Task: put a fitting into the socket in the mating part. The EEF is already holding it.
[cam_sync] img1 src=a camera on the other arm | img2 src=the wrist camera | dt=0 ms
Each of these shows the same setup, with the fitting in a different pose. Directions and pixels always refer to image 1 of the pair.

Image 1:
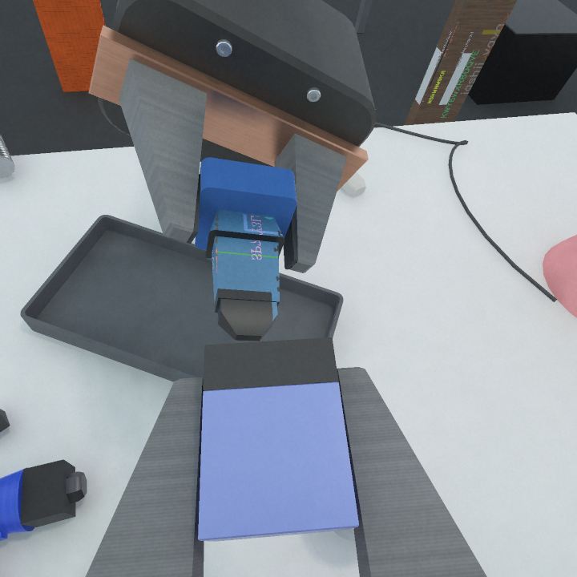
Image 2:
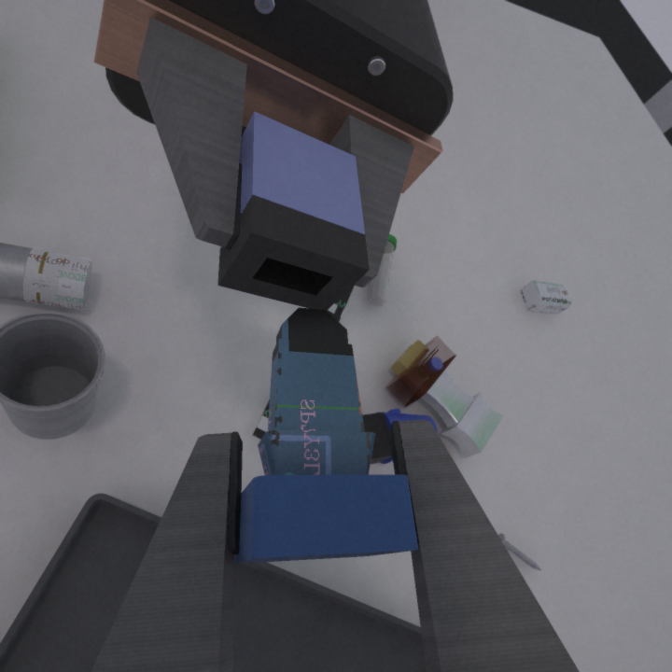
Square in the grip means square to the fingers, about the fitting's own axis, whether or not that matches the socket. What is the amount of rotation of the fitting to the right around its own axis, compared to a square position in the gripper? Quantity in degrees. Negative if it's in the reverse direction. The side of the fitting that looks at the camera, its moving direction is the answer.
-16

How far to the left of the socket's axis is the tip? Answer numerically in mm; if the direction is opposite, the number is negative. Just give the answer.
5.3

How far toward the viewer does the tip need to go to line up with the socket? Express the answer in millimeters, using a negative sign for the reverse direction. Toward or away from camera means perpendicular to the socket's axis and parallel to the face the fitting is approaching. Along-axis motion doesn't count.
2.1

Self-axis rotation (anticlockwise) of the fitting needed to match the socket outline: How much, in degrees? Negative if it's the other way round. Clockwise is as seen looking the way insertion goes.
-14
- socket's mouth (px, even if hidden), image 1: (269, 358)
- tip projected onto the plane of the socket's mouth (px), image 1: (248, 362)

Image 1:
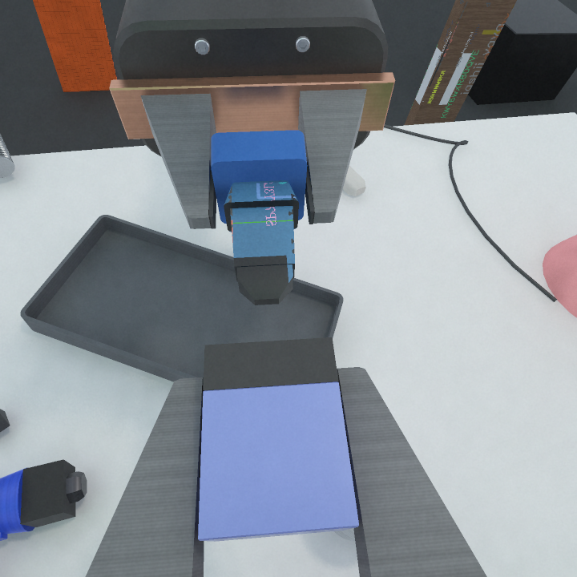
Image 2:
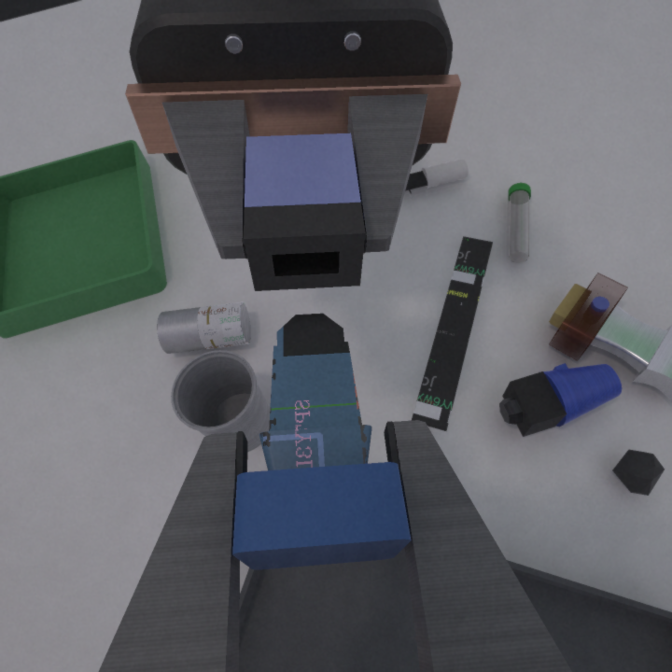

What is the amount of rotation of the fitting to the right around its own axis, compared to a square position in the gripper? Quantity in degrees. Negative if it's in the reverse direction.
0

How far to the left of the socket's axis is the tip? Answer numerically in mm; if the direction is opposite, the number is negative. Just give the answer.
0.0

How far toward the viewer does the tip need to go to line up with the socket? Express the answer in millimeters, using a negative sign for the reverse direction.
0.0

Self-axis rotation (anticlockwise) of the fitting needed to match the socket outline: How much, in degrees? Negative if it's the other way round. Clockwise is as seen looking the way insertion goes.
0
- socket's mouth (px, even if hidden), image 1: (269, 358)
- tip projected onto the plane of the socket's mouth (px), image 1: (269, 358)
